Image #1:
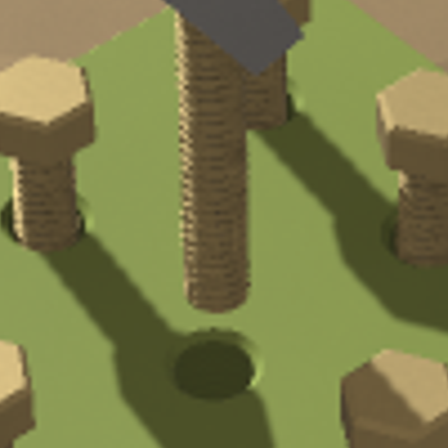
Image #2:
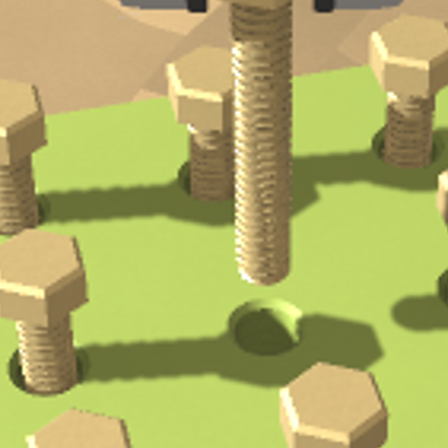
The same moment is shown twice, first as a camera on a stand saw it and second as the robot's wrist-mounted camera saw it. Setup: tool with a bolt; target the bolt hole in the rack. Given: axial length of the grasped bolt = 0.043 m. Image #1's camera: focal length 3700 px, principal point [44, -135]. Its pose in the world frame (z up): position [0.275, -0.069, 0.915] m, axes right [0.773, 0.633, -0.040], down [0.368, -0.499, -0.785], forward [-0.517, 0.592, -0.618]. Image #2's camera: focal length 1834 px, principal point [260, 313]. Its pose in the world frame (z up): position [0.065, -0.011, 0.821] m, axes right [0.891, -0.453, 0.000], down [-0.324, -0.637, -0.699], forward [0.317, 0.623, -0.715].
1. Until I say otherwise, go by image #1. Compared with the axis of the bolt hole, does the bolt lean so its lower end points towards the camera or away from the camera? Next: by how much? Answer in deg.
Towards, 1°

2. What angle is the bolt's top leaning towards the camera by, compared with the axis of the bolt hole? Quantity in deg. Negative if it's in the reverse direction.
-1

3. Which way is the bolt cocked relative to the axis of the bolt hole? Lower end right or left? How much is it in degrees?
0°
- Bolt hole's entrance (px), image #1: [213, 363]
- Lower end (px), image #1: [216, 292]
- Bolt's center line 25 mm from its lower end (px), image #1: [212, 79]
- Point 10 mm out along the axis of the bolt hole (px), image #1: [212, 284]
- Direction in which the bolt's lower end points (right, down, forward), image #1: [0.04, 0.79, 0.61]
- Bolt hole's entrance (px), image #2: [266, 326]
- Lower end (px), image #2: [264, 268]
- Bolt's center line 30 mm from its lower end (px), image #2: [261, 46]
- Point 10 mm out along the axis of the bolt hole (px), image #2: [267, 262]
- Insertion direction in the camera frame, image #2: [0.00, 0.70, 0.72]
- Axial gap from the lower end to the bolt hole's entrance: 9 mm
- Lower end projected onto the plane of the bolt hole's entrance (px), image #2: [264, 323]
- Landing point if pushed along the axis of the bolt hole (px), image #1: [217, 359]
